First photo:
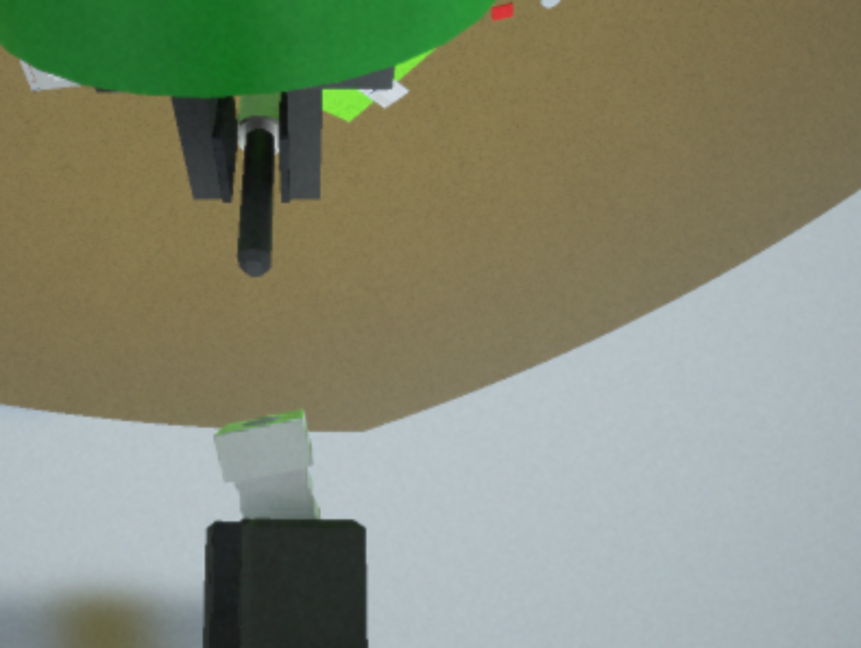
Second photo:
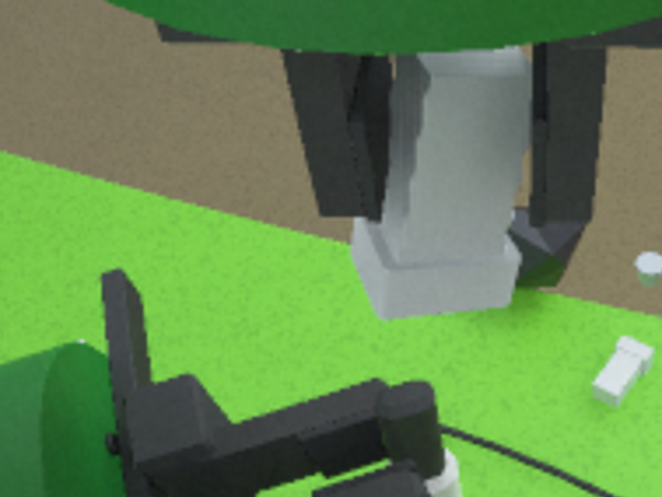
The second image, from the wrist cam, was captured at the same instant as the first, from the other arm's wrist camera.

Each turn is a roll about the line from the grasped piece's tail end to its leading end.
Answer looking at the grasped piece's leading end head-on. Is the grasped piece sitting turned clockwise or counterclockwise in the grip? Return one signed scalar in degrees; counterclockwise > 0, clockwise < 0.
-25
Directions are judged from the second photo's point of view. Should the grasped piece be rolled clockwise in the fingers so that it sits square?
Yes
